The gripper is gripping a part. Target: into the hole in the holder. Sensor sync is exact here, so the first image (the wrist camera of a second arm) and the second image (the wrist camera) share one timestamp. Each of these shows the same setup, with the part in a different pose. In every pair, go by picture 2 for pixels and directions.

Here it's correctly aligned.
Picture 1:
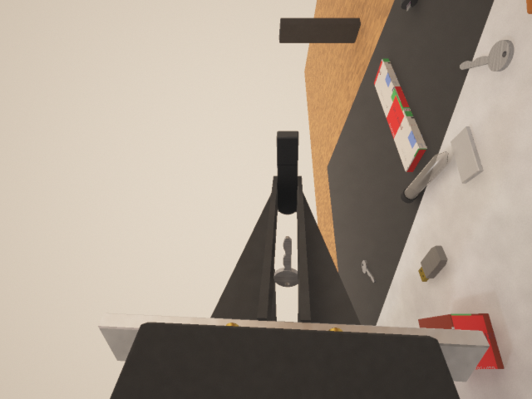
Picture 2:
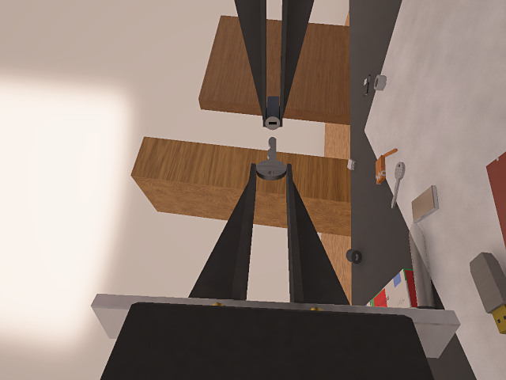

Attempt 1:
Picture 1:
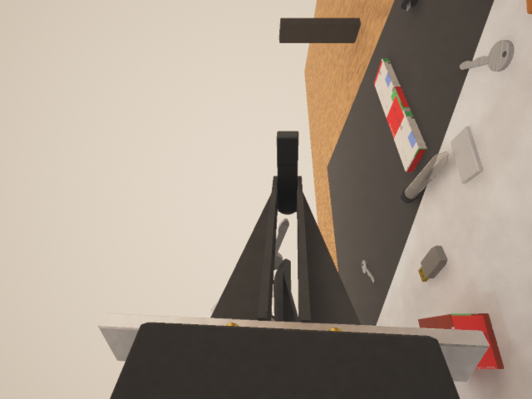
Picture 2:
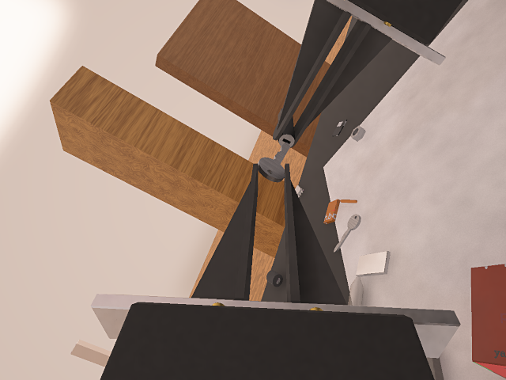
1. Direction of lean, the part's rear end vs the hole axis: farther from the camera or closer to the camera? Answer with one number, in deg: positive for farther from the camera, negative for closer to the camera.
-7
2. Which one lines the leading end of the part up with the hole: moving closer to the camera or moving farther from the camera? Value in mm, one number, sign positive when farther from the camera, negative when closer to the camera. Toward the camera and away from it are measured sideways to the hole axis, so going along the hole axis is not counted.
+1.9
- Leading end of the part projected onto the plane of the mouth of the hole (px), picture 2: [286, 139]

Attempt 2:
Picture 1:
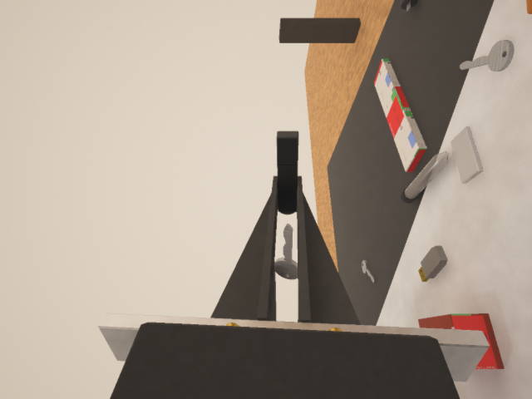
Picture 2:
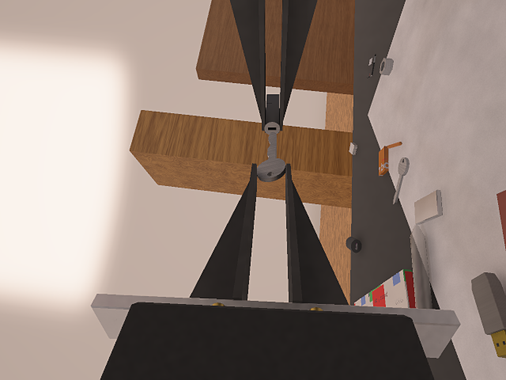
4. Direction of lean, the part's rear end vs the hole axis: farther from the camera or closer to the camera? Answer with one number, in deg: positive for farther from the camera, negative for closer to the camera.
0
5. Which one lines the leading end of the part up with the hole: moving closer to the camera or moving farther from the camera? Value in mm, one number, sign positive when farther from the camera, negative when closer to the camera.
+3.2
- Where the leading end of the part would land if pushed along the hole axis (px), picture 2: [272, 125]

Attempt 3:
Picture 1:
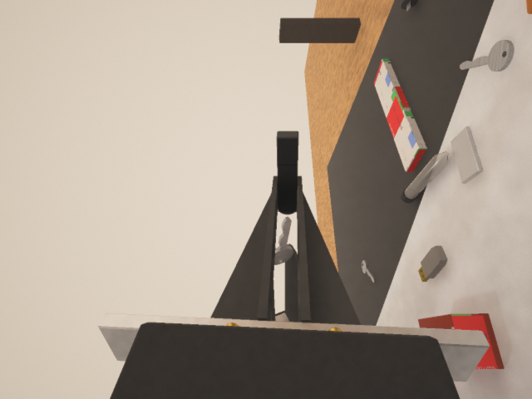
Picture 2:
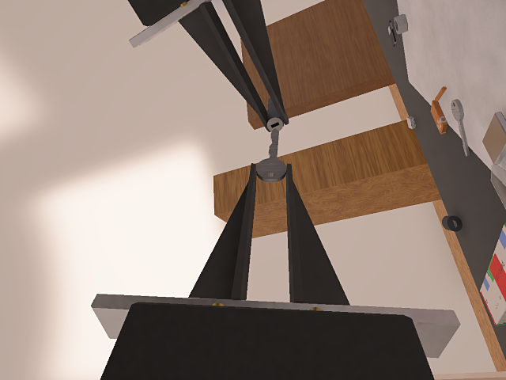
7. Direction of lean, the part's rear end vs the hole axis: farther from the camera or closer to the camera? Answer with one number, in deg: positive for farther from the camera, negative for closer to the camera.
+10
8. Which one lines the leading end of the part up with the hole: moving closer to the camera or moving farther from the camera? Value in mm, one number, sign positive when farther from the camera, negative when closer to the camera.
0.0
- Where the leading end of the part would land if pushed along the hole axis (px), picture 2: [275, 125]

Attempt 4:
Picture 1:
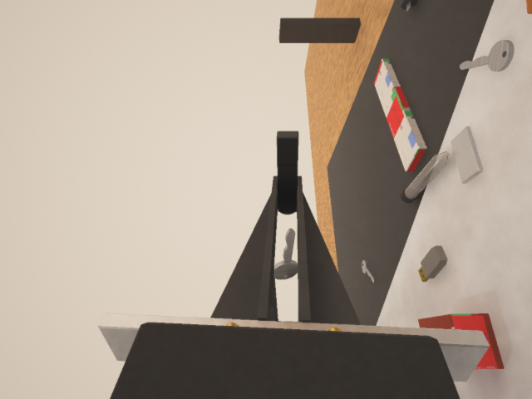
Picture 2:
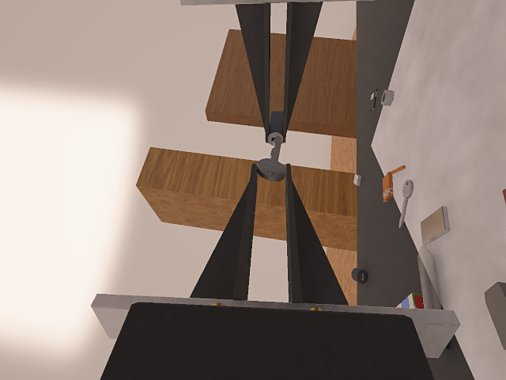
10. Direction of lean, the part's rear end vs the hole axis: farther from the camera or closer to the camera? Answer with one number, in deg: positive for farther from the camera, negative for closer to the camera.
+4
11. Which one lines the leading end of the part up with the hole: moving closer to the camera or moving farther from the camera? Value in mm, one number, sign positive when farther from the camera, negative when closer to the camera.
+7.5
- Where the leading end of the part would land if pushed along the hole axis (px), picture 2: [278, 130]

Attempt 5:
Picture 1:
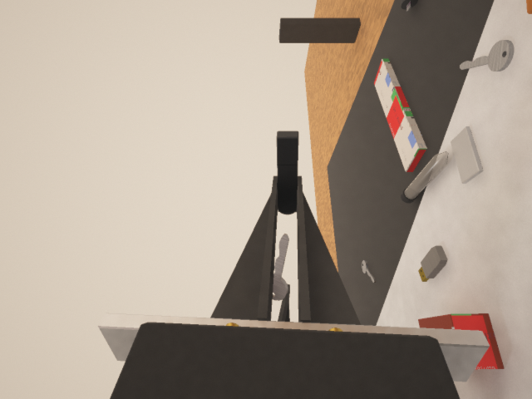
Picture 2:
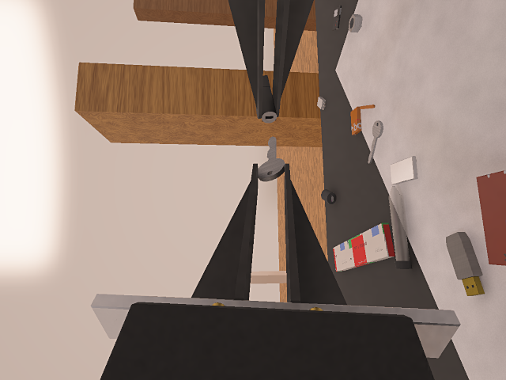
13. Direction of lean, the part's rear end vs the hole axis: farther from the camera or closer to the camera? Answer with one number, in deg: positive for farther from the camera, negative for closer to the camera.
-19
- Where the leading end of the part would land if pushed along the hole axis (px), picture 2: [267, 117]
